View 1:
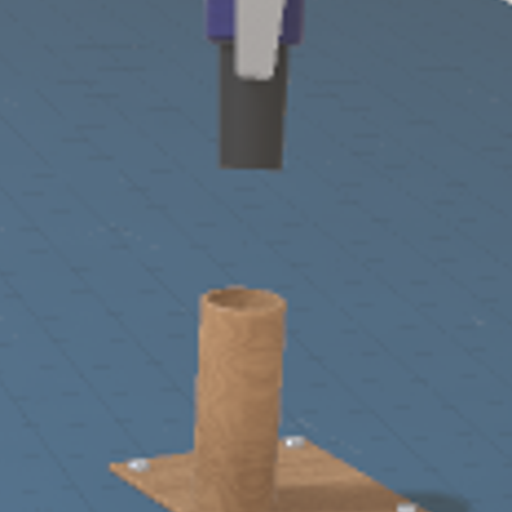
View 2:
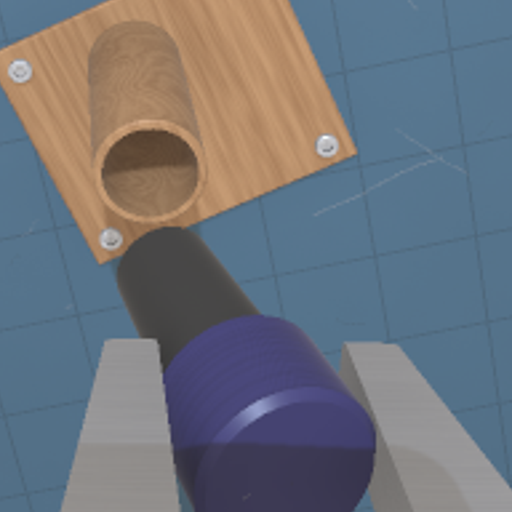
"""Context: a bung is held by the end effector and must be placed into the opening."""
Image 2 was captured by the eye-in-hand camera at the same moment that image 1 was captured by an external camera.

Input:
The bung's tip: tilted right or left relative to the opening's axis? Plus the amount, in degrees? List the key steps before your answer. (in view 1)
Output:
Tip at (250, 169)
10 mm back along its center line: (251, 123)
If it were straight, that would be at (252, 124)
The difference has a component of 0.9 px left
At about 4.43 px/mm, that's 0.9 / 4.43 = 0.2 mm
Its rear end leans asin(0.2 / 10) = 1° that way, so its tip points right
Answer: right, 1 degree
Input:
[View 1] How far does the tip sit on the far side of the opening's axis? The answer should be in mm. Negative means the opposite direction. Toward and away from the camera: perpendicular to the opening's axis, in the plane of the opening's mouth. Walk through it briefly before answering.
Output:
View 1: tip at (250, 169), opening at (243, 299)
View 2: tip at (163, 270), opening at (150, 173)
Let g be the gap along the axis, d the offset away from view 1's camera, and s the offset to the right in view 1
s ≈ 0.0 mm
In view 1 it looks 29.0 mm out along the axis: 0.96 g + 0.28 d = 29.0
In view 2 it looks -0.1 mm across the axis (right is positive): 0.97 d - 0.24 s = -0.1
Solving: g = 30.2 mm, d = -0.1 mm
Answer: -0.1
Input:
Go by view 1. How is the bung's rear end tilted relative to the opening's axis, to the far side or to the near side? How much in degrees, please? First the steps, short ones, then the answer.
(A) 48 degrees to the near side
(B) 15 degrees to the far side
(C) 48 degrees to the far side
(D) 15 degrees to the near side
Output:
If it were straight, the bung would be seen about 76° from end-on
It's seen about 91° from end-on
Its rear end leans 91 - 76 = 15° to the far side, so its tip points to the near side
Answer: B
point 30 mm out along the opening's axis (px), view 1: (250, 169)
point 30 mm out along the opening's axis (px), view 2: (164, 270)
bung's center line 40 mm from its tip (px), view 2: (280, 461)
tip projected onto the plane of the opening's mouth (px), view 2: (149, 173)
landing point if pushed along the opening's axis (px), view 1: (243, 299)
